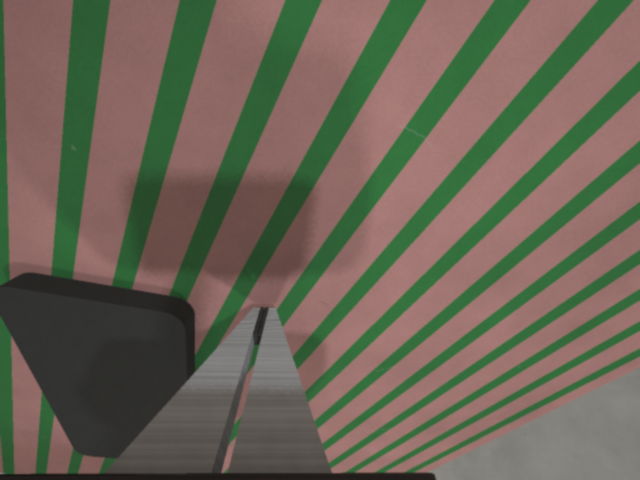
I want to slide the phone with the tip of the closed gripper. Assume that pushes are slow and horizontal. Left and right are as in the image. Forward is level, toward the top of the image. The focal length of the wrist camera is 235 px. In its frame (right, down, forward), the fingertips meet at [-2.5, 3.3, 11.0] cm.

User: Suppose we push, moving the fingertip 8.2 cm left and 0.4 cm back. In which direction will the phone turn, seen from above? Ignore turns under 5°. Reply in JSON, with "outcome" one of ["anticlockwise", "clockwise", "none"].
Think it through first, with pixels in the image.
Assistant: The push goes from [265, 311] to [92, 319].
In the image, it goes mostly left.
The center of mass is at [124, 393].
The push's line passes above the center of mass.
Pushing left, above the center of mass, turns it counterclockwise.
Answer: {"outcome": "anticlockwise"}
